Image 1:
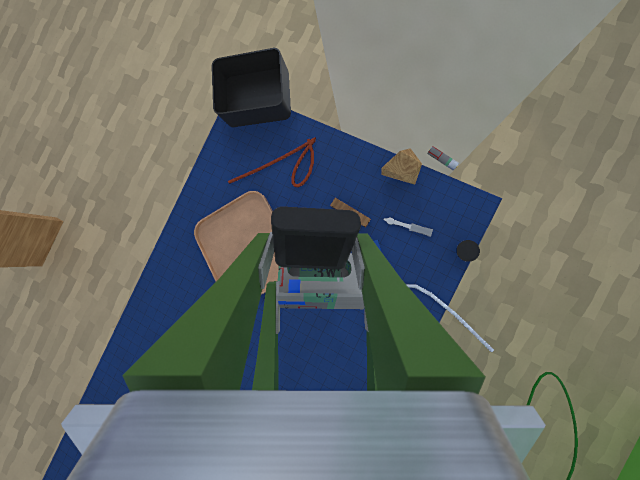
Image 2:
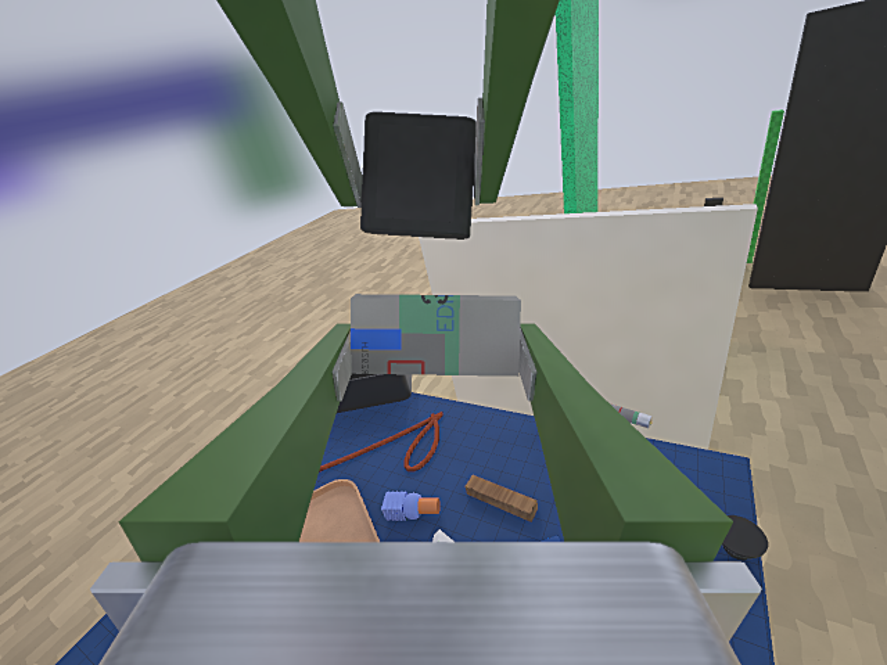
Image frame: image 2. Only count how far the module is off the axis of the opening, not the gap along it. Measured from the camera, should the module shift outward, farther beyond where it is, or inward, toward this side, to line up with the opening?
Outward
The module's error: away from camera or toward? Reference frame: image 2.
Toward the camera.
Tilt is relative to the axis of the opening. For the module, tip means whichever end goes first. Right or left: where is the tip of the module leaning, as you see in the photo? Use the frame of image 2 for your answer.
left
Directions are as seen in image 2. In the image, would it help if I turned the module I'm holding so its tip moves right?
Yes
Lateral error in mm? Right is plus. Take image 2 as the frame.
-7.0 mm
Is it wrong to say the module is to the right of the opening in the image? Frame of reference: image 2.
Yes
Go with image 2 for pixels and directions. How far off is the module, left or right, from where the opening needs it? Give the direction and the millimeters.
7.0 mm left
